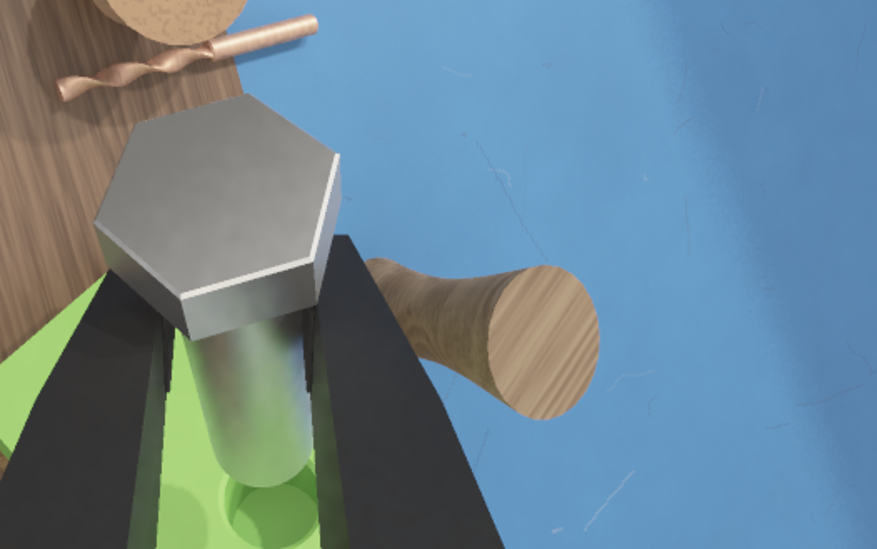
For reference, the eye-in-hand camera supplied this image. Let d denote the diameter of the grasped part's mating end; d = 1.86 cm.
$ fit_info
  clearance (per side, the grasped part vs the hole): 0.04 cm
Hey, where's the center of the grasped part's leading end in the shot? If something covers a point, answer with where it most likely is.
(263, 439)
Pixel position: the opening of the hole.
(271, 496)
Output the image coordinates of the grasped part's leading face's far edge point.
(256, 401)
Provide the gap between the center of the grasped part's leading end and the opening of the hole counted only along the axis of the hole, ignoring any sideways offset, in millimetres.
26.6
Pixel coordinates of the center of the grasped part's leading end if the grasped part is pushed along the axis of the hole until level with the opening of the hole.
(273, 495)
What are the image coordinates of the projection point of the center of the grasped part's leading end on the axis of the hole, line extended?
(261, 440)
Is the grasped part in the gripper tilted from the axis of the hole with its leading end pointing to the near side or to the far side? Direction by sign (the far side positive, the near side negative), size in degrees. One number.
-0.1
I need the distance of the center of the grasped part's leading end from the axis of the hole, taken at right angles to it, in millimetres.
0.4
